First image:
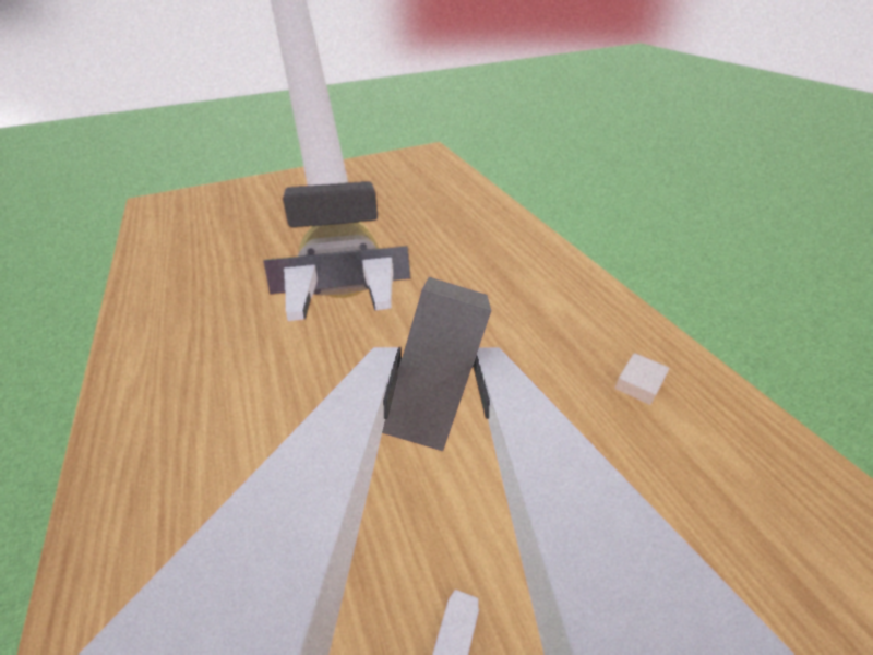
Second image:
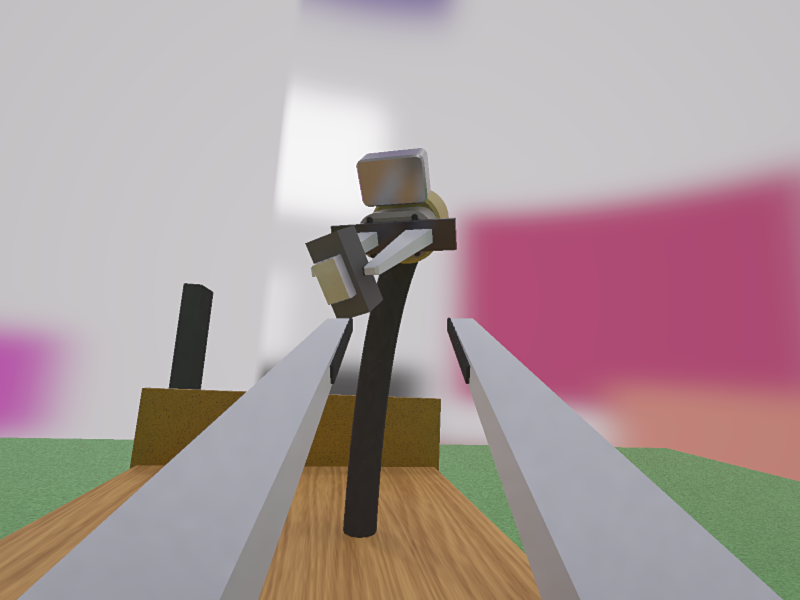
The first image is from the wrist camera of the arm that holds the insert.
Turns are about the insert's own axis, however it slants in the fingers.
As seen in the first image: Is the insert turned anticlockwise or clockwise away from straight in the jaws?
clockwise
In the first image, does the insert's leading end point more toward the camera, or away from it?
away
